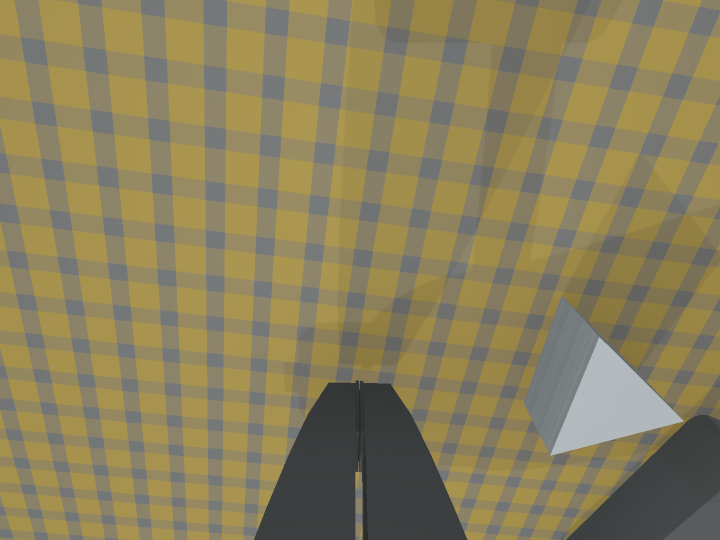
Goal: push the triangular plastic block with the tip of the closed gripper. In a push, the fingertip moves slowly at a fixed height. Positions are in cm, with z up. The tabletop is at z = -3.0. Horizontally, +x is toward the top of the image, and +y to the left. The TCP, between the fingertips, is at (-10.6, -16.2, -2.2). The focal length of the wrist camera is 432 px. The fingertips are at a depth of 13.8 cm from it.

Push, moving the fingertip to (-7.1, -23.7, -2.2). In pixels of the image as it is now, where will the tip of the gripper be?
(620, 303)

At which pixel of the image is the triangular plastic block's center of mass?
(590, 381)

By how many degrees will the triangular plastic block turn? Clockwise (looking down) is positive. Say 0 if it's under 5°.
48

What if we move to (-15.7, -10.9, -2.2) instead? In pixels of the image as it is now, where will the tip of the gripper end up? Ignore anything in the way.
(212, 508)

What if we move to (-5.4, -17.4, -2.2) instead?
(402, 248)
